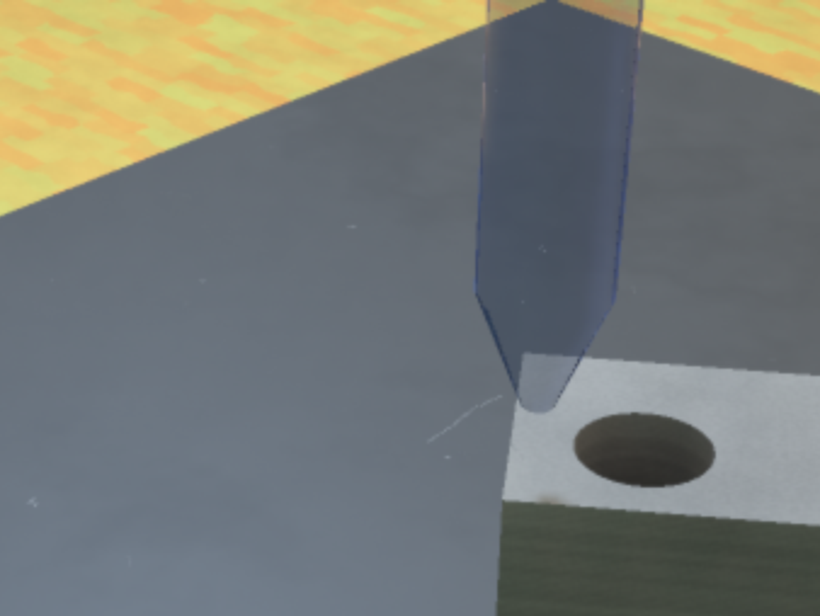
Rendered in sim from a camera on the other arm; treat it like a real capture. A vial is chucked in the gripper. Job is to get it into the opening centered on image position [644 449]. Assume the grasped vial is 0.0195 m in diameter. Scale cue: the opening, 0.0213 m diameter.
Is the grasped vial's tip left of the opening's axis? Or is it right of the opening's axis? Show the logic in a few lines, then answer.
Leading end at (537, 404), opening at (644, 449)
Gap along the axis ≈ 11.2 mm
Pushed straight in, it lands at (533, 472)
Its miss has a component of 108.8 px left
Scale that way ≈ 6.77 px/mm
Offset = 108.8 / 6.77 = 16.1 mm
Answer: left

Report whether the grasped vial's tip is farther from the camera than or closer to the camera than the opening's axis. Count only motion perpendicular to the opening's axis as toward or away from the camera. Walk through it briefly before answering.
Leading end at (537, 404), opening at (644, 449)
Gap along the axis ≈ 11.2 mm
Pushed straight in, it lands at (533, 472)
Its miss has a component of 32.4 px closer to the camera
Scale that way ≈ 3.54 px/mm
Offset = 32.4 / 3.54 = 9.2 mm
Answer: closer

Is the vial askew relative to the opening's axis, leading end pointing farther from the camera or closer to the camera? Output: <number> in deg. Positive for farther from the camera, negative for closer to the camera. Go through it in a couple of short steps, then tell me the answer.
Leading end at (537, 404)
50 mm back along its center line: (561, 52)
If it were straight, that would be at (560, 49)
The difference has a component of 3.2 px closer to the camera
At about 3.05 px/mm, that's 3.2 / 3.05 = 1.0 mm
Its top leans asin(1.0 / 50) = 1° that way, so its leading end points farther from the camera
Answer: 1

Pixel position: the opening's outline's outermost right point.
(715, 454)

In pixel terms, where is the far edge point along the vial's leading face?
(538, 395)

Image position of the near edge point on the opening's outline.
(642, 486)

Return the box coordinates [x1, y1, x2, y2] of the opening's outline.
[573, 412, 714, 487]

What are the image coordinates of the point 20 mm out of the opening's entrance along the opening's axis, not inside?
(657, 325)

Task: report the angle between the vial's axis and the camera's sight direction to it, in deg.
59

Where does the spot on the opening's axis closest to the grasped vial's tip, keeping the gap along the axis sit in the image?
(651, 381)

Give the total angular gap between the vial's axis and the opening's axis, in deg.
1
